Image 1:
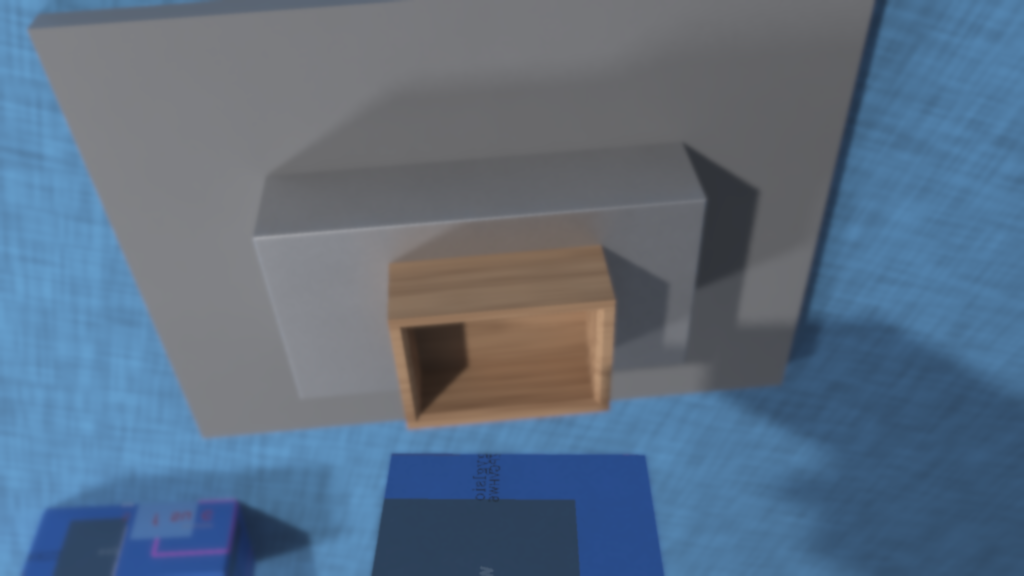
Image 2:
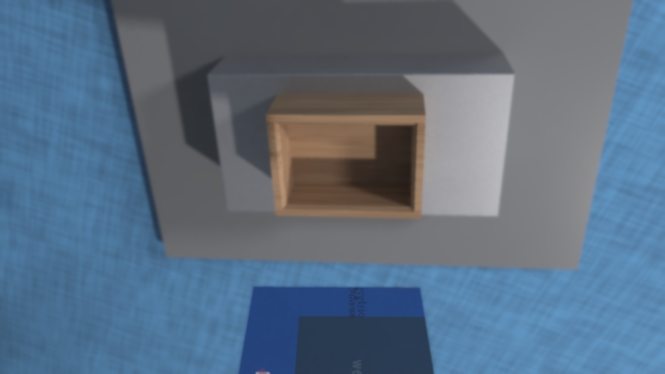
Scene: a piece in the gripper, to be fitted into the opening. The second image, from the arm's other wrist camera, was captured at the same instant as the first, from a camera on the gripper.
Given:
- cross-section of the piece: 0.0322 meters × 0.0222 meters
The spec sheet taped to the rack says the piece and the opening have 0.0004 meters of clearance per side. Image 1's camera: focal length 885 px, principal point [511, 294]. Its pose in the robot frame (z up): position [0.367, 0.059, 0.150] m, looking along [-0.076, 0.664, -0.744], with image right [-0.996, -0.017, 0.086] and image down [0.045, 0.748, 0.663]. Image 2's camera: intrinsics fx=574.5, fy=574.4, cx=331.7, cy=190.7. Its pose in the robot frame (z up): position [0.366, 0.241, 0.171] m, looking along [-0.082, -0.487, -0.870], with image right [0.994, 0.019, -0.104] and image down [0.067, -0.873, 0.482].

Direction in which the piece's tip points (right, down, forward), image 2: [0.01, -0.58, 0.82]
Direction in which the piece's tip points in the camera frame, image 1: [0.01, -0.58, 0.82]
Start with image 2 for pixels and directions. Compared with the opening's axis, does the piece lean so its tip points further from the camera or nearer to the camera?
Nearer
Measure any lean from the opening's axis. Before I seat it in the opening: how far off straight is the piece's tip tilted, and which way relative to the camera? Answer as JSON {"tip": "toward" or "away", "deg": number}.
{"tip": "toward", "deg": 6}
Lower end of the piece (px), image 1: [518, 507]
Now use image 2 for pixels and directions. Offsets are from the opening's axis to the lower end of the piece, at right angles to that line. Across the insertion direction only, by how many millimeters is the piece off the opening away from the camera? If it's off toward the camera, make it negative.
+14.9 mm
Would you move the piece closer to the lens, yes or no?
Yes
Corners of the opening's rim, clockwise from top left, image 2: [278, 125], [413, 126], [410, 208], [285, 206]
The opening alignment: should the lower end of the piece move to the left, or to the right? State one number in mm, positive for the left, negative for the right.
3.4
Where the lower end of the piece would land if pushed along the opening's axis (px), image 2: [351, 219]
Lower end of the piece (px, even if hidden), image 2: [336, 322]
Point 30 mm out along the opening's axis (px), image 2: [334, 232]
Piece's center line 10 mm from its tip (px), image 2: [336, 362]
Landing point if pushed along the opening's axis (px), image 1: [496, 306]
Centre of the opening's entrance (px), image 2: [346, 168]
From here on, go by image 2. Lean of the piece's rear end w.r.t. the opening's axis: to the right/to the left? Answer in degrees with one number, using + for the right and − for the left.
6
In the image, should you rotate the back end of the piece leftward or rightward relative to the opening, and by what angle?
Leftward, 6°
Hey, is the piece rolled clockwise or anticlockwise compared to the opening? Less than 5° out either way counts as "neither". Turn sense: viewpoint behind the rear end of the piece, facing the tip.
neither
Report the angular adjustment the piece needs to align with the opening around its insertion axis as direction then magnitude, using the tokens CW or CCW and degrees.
CCW 2
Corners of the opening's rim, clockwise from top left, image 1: [406, 330], [598, 313], [595, 402], [421, 418]
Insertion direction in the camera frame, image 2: [0.10, -0.48, 0.87]
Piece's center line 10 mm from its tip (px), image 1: [517, 569]
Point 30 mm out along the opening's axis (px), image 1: [521, 508]
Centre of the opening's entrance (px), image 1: [505, 368]
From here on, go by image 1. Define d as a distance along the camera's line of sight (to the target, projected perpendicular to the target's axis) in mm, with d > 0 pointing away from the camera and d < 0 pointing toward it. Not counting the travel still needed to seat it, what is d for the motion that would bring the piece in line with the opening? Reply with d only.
15.3
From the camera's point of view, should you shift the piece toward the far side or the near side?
The far side
